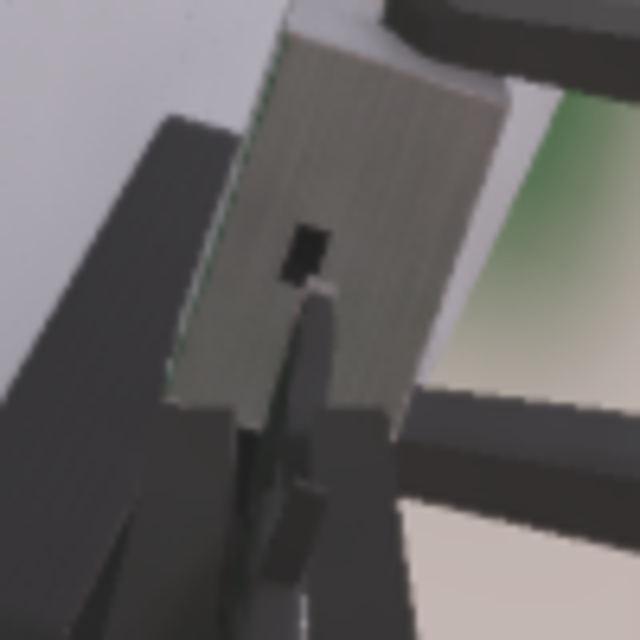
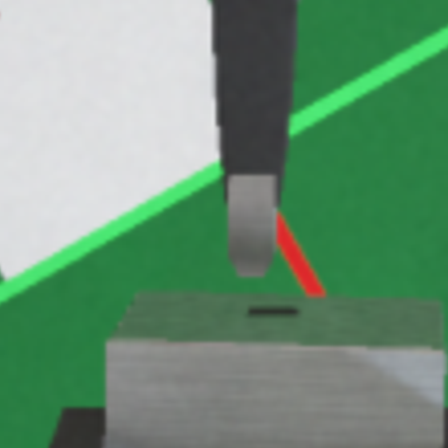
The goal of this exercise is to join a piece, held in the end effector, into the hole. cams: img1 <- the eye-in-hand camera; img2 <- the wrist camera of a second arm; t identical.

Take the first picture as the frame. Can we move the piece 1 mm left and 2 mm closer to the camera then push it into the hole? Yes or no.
Yes. It's already straight, so go ahead.

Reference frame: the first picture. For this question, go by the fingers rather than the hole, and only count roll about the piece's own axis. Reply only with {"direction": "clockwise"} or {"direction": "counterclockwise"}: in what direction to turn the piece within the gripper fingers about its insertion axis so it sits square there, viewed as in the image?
{"direction": "counterclockwise"}

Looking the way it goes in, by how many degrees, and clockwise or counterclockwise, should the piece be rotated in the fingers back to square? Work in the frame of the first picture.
It should be rotated 19° counterclockwise back to square.
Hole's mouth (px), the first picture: (305,256)
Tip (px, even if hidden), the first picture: (313,300)
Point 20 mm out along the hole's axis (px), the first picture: (298,331)
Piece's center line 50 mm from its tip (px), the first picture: (273,536)
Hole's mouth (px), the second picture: (273,311)
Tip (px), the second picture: (252,275)
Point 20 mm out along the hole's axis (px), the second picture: (276,104)
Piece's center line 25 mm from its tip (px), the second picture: (255,9)
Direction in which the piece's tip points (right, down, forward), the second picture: [-0.02, 0.99, 0.14]
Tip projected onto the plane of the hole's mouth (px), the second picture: (251,315)
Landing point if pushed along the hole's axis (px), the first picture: (314,286)

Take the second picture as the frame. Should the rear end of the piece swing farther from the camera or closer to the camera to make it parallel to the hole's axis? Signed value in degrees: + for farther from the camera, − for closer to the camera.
-2

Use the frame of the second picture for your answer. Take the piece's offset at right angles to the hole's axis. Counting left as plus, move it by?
-2 mm
